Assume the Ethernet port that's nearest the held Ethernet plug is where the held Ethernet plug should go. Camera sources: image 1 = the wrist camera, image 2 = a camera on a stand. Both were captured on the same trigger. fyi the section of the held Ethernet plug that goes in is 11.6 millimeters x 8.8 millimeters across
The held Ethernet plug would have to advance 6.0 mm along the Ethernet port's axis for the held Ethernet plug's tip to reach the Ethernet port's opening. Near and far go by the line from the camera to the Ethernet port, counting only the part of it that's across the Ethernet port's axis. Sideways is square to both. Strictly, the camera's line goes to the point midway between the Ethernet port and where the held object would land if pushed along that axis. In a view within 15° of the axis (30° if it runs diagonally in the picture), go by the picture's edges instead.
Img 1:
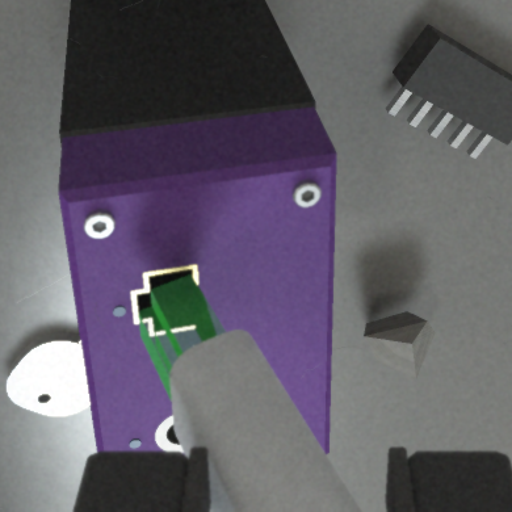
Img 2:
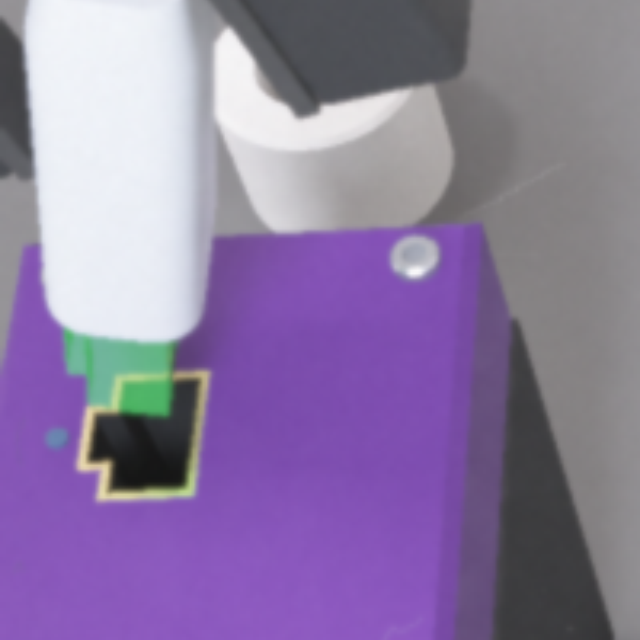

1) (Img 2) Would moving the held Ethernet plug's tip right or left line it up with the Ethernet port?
Left
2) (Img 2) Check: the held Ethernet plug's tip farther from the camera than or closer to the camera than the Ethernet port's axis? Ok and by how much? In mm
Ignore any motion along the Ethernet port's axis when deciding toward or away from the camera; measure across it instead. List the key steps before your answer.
Img 2: tip at [136, 358], Ethernet port at [154, 435]
Img 1: tip at [173, 309], Ethernet port at [173, 300]
Let g be the gap along the axis, d the offset away from img 2's camera, and s the offset to the right in img 2
s ≈ 1.7 mm
In img 2 it looks 6.6 mm out along the axis: 0.63 g + 0.78 d = 6.6
In img 1 it looks 1.2 mm out along the axis: 0.69 g - 0.64 d - 0.32 s = 1.2
Solving: g = 5.9 mm, d = 3.7 mm
=> 3.7 mm farther
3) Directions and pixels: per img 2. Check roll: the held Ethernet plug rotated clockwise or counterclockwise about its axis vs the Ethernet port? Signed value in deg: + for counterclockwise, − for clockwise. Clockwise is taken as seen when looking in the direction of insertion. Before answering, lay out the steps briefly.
Across its tip, its midline runs from [84, 352] to [188, 364]
Matched to the Ethernet port, that would run from [84, 352] to [188, 364]
So it's rolled about 0°
=> 0
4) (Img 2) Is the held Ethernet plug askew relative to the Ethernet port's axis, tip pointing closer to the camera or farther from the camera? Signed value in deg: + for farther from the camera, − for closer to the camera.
9
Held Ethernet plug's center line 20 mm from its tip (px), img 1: [226, 409]
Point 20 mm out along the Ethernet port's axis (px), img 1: [185, 404]
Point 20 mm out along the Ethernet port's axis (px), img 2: [81, 298]
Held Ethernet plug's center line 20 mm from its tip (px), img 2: [131, 219]
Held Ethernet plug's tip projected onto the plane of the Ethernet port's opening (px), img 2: [156, 397]
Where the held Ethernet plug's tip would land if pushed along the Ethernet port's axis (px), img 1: [169, 281]
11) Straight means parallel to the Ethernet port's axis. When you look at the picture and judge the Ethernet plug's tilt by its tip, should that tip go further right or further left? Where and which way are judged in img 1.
The tip should go further right.
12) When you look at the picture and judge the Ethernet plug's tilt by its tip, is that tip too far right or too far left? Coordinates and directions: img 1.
The tip is too far left.
